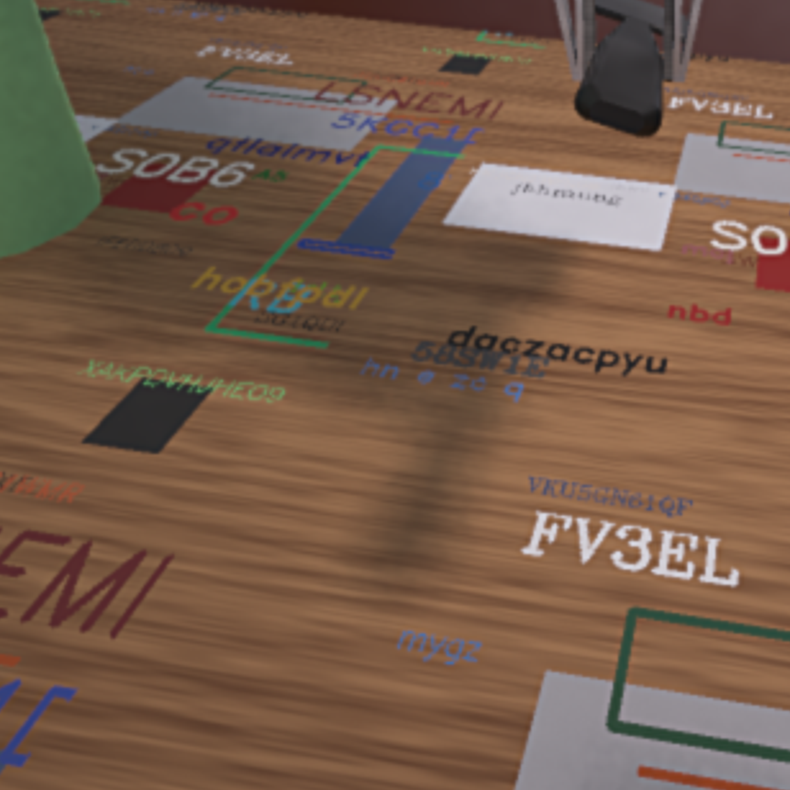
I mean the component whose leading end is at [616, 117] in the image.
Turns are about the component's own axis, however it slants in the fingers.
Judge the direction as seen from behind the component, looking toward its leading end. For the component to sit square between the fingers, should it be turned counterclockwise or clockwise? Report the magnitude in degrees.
clockwise, 18°
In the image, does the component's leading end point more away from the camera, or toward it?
toward
